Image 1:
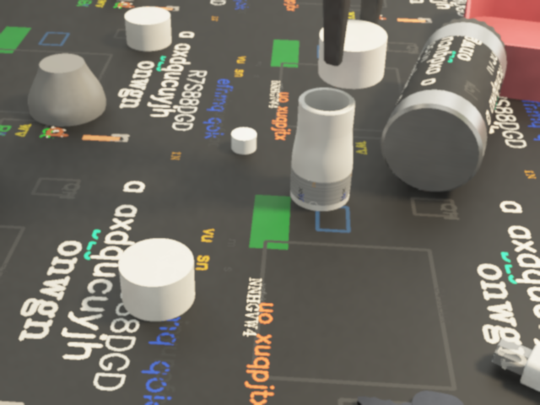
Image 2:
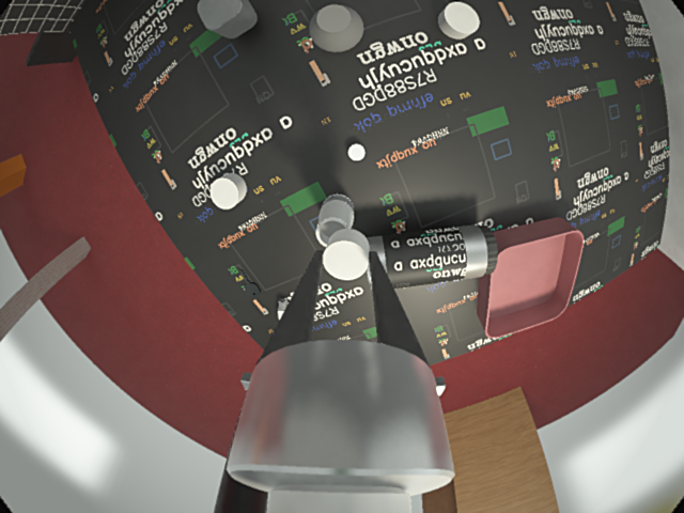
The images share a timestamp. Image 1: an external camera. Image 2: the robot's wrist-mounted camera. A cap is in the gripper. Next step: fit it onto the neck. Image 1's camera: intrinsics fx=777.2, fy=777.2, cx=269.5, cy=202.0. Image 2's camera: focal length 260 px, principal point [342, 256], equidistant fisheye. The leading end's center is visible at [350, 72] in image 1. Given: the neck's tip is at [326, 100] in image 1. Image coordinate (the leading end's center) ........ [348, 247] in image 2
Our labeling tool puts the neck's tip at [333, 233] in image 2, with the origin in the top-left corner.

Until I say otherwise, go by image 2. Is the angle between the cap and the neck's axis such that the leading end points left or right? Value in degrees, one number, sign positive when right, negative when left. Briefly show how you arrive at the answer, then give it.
Leading end at [348, 247]
20 mm back along its center line: [345, 259]
If it were straight, that would be at [347, 259]
The difference has a component of 1.7 px left
At about 1.21 px/mm, that's 1.7 / 1.21 = 1.4 mm
Its tail end leans asin(1.4 / 20) = 4° that way, so its leading end points right
So: 4
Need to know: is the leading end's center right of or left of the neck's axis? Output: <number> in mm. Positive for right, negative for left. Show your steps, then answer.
Leading end at [348, 247], neck at [333, 233]
Gap along the axis ≈ 13.3 mm
Pushed straight on, it lands at [348, 240]
Its miss has a component of 16.7 px right
Scale that way ≈ 1.08 px/mm
Offset = 16.7 / 1.08 = 15.5 mm
So: 15.5
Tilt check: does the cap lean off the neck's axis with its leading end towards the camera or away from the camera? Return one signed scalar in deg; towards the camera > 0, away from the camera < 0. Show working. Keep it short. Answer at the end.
If it were straight, the cap would be seen about 29° from end-on
It's seen about 29° from end-on
Its tail end leans 29 - 29 = 0°
So: 0
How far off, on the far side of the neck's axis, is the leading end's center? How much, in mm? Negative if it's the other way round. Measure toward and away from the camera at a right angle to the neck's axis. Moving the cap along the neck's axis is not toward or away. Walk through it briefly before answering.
Image 2: leading end at [348, 247], neck at [333, 233]
Image 1: leading end at [350, 72], neck at [326, 100]
Let g be the gap along the axis, d the offset away from image 2's camera, and s the offset to the right in image 2
s ≈ 15.5 mm
In image 2 it looks 9.3 mm out along the axis: 0.44 g + 0.89 d - 0.07 s = 9.3
In image 1 it looks 16.7 mm out along the axis: 0.88 g - 0.24 d + 0.4 s = 16.7
Solving: g = 13.3 mm, d = 5.1 mm
So: 5.1
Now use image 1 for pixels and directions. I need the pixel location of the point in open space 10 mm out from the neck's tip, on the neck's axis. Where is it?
[328, 84]
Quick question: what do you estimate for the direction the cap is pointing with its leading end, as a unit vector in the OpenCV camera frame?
[0.00, 0.77, 0.63]
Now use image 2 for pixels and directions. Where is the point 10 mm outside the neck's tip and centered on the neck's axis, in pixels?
[332, 238]
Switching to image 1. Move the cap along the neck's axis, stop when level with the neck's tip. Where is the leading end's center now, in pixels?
[348, 93]
